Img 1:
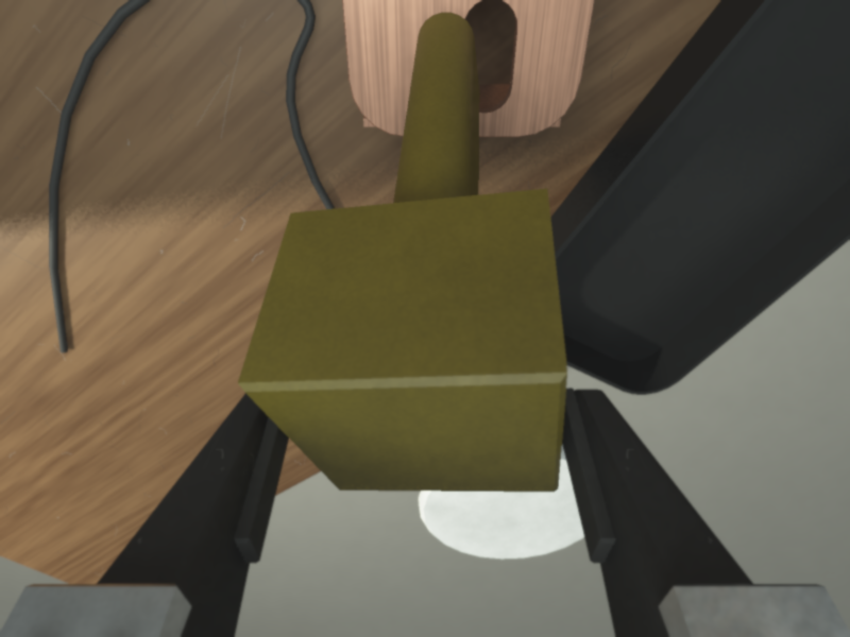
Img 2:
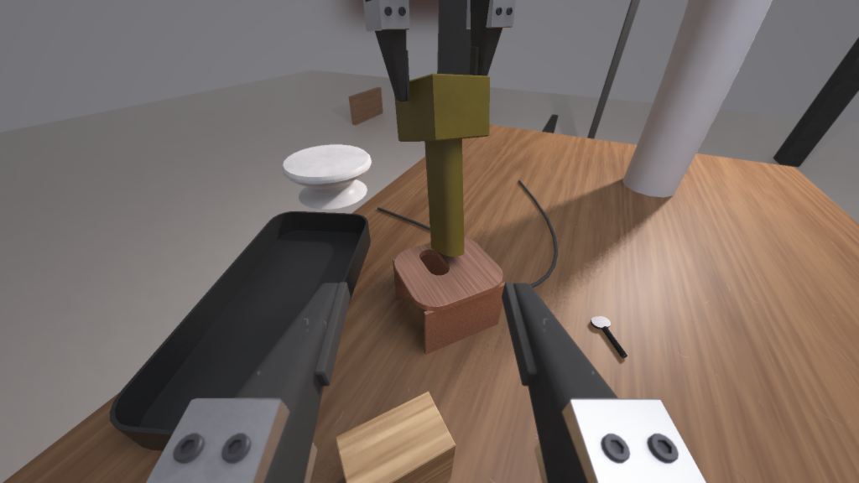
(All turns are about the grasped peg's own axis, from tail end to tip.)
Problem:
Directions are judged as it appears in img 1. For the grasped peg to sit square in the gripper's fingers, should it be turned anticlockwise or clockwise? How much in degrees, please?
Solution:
Clockwise, 10°

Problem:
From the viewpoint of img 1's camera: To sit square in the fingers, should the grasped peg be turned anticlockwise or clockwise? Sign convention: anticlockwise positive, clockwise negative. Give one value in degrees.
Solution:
-10

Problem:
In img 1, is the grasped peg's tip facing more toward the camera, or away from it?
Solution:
Away

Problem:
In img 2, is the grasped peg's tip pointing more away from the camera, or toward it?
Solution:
Away

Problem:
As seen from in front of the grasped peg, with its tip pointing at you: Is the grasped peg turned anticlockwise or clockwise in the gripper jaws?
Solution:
Clockwise
